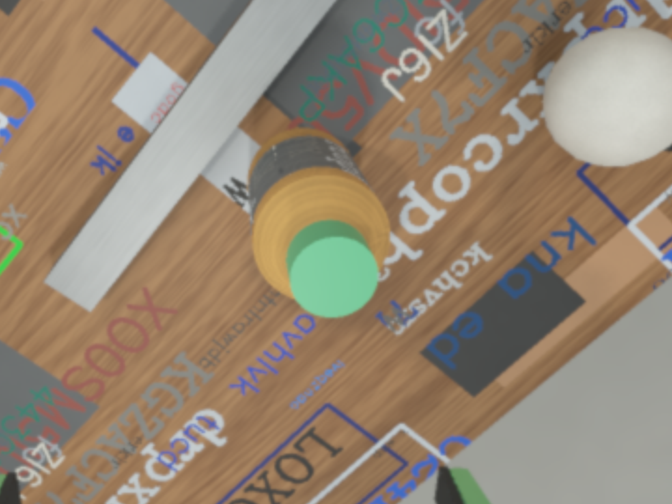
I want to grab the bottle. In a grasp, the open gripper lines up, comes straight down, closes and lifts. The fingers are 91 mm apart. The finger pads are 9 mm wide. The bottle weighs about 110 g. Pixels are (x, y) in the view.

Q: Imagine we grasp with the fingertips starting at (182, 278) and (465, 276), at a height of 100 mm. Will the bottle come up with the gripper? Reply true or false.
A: true
